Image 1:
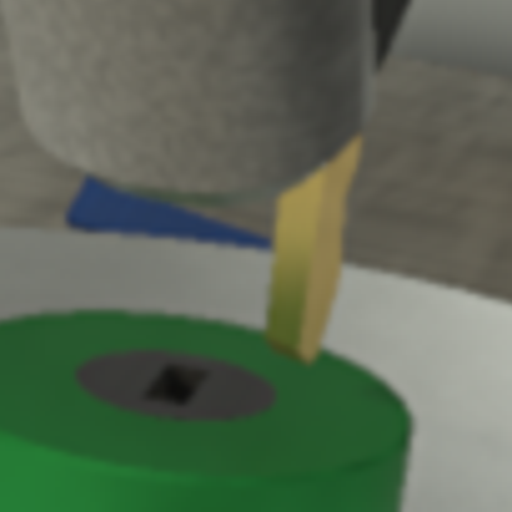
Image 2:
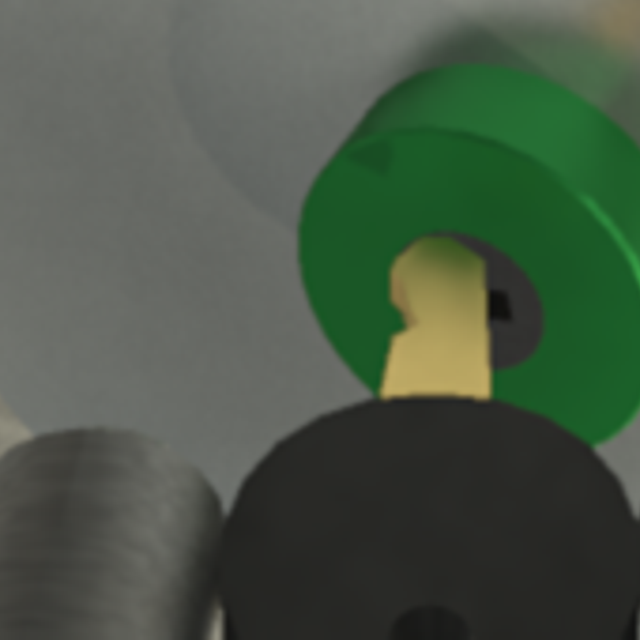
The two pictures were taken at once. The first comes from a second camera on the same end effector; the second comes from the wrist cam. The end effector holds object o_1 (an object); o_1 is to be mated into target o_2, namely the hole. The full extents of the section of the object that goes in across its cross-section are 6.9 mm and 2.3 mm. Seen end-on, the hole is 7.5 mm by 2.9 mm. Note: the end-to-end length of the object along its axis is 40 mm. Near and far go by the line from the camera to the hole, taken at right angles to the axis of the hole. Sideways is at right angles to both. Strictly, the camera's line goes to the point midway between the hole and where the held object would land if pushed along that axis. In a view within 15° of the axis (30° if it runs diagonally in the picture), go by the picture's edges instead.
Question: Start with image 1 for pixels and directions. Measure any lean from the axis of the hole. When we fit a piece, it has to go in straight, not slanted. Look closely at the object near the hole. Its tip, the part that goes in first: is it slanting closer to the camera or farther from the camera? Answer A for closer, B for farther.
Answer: B
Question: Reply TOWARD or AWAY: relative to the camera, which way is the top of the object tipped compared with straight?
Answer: TOWARD
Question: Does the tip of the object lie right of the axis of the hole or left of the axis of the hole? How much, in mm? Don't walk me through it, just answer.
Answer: Right, 7.4 mm
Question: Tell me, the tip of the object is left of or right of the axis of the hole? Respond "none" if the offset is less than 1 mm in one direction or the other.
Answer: Right
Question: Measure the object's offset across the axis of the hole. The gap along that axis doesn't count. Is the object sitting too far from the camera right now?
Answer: No
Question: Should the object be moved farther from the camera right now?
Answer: Yes
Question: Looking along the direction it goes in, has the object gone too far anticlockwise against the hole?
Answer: No
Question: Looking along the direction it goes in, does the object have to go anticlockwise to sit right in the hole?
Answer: Yes
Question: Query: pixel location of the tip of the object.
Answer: (297, 348)
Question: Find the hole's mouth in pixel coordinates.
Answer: (177, 384)
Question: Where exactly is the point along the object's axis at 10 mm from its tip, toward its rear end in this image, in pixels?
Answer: (316, 214)
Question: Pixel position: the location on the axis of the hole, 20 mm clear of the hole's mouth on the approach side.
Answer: (201, 49)
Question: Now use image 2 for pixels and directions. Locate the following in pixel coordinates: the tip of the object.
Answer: (436, 251)
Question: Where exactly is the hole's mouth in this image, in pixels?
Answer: (467, 301)
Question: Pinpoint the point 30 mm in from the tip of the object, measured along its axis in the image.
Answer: (431, 571)
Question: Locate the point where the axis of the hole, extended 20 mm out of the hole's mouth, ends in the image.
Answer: (358, 507)
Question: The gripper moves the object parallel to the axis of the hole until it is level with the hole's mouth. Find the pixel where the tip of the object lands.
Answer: (454, 219)
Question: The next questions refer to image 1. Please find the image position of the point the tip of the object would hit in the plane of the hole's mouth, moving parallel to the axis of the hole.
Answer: (291, 407)
